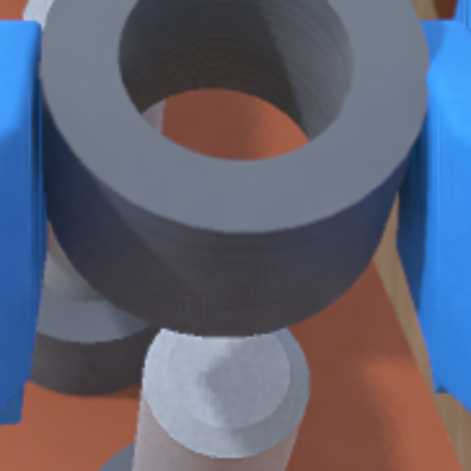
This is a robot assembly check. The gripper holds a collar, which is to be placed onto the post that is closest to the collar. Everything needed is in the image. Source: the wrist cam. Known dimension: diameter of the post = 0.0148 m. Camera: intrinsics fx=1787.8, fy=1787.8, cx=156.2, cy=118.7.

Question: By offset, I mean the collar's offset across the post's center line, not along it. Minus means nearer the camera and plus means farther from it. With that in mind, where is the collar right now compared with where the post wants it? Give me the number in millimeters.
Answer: +3.7 mm
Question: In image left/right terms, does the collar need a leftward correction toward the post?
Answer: No
